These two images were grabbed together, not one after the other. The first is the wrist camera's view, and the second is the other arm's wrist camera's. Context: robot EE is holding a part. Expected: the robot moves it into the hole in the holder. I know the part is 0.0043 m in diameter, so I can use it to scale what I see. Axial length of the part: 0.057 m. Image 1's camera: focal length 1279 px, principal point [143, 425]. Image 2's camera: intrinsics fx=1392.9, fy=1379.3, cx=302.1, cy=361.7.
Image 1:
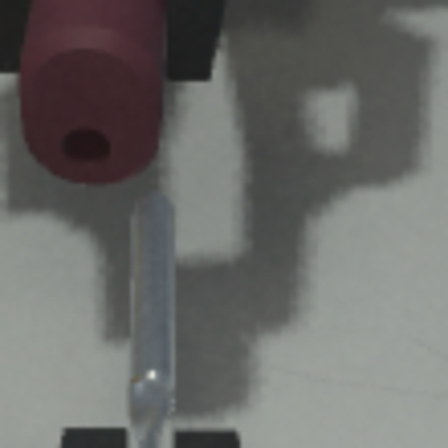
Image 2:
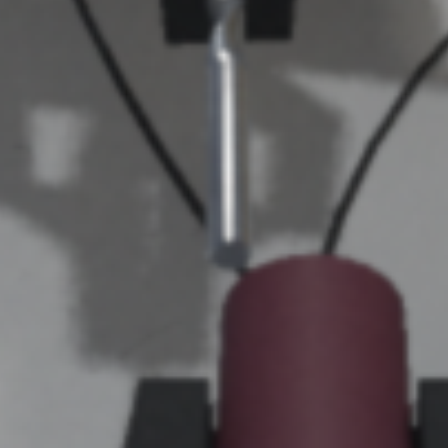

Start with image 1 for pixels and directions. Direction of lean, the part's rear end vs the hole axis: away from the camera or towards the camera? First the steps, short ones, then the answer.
Leading end at [154, 206]
30 mm back along its center line: [150, 429]
If it were straight, that would be at [135, 438]
The difference has a component of 10.6 px towards the camera
At about 6.62 px/mm, that's 10.6 / 6.62 = 1.6 mm
Its rear end leans asin(1.6 / 30) = 3° that way, so its leading end points away from the camera
So: towards
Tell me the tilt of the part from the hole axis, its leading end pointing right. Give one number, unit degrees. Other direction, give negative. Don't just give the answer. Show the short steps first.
Leading end at [154, 206]
30 mm back along its center line: [150, 429]
If it were straight, that would be at [135, 438]
The difference has a component of 13.0 px right
At about 11.15 px/mm, that's 13.0 / 11.15 = 1.2 mm
Its rear end leans asin(1.2 / 30) = 2° that way, so its leading end points left
So: -2
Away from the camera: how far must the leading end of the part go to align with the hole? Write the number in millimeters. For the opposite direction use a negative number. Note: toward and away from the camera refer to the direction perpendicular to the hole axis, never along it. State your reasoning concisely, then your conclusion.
Image 1: leading end at [154, 206], hole at [86, 147]
Image 2: leading end at [229, 257], hole at [318, 357]
Let g be the gap along the axis, d the offset away from image 1's camera, and s the offset to the right in image 1
s ≈ 7.9 mm
In image 1 it looks 4.9 mm out along the axis: 0.66 g + 0.75 d - 0.03 s = 4.9
In image 2 it looks 9.3 mm out along the axis: 0.76 g - 0.64 d - 0.05 s = 9.3
Solving: g = 10.6 mm, d = -2.5 mm
So: 2.5
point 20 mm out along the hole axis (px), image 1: [69, 280]
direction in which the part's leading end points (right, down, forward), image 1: [0.02, -0.77, 0.64]
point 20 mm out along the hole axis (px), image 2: [317, 201]
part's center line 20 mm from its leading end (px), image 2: [227, 109]
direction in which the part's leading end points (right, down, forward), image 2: [0.04, 0.80, -0.60]
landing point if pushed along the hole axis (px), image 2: [225, 345]
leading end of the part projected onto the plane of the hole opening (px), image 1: [159, 138]
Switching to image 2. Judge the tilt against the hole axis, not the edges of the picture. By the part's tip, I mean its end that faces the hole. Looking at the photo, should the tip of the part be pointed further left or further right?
It should be pointed further left.
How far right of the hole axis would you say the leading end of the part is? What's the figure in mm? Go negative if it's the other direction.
-8.1
